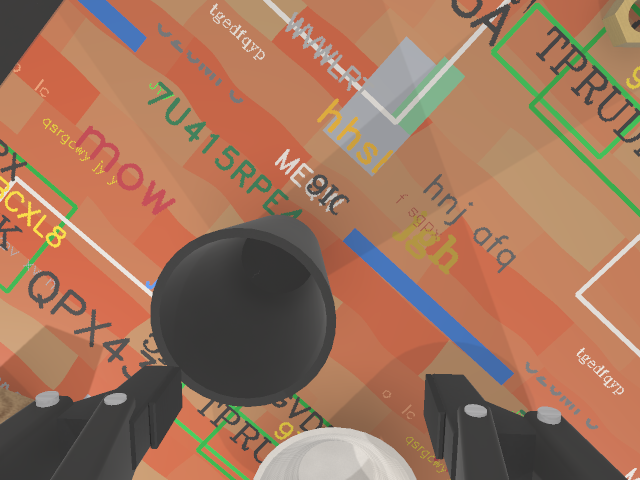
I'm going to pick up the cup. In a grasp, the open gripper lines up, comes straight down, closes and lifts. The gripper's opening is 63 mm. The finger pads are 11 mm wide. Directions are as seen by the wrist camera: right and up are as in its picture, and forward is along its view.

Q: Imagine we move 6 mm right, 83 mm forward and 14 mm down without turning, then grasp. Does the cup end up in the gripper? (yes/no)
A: no

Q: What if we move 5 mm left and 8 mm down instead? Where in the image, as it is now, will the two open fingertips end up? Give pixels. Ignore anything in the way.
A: (161, 419) and (403, 427)

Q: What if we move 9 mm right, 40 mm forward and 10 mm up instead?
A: (240, 325) and (427, 329)

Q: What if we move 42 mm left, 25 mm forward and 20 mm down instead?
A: (69, 428) and (271, 435)
